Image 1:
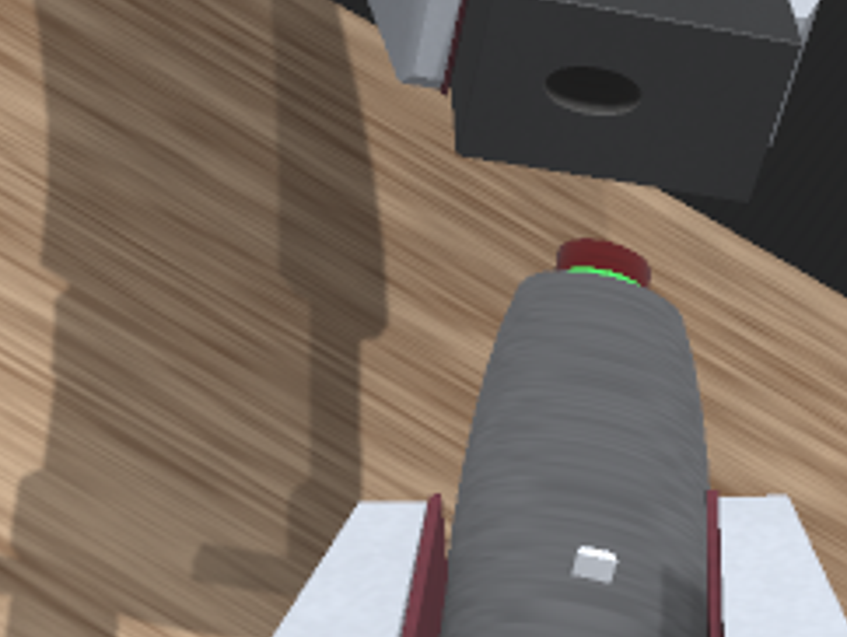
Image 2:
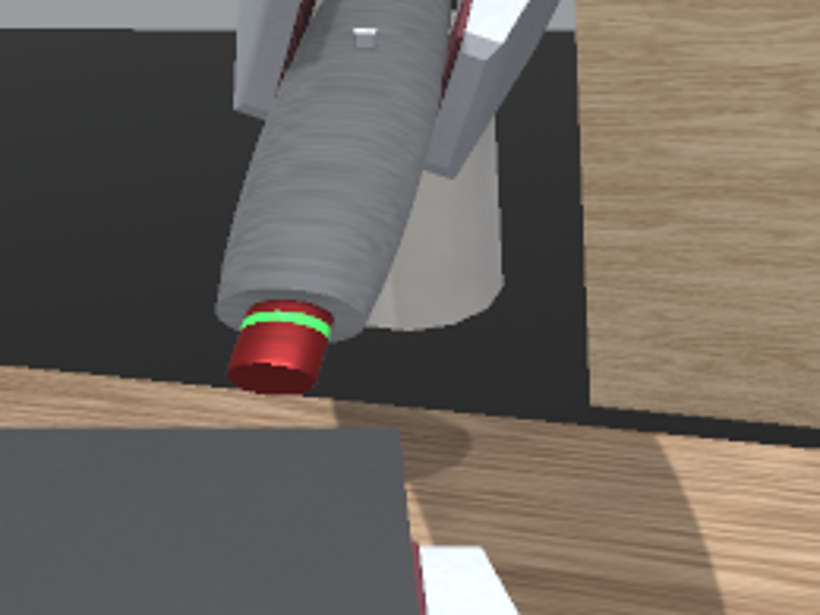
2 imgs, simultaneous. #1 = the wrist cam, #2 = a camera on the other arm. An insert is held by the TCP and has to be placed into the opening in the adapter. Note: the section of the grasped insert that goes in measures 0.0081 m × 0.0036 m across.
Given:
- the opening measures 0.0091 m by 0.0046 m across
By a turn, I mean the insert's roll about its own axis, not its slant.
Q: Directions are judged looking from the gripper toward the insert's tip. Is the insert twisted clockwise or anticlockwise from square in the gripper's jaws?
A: Clockwise
